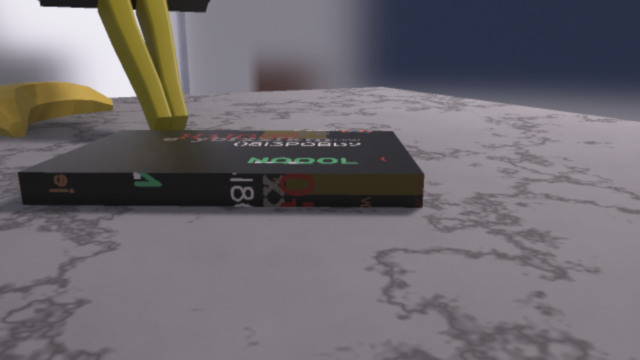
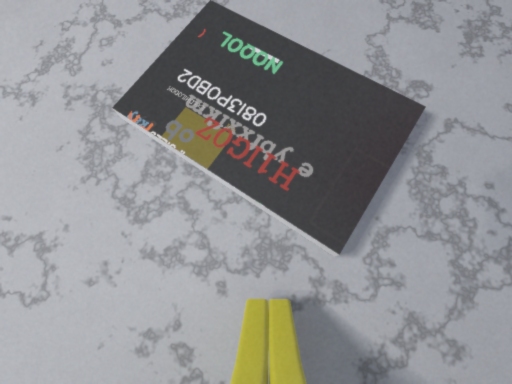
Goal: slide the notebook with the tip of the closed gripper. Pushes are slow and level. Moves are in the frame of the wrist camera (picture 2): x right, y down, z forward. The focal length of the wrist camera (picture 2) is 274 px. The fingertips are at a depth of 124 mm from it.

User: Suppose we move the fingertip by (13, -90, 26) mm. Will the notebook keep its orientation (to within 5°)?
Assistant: No.
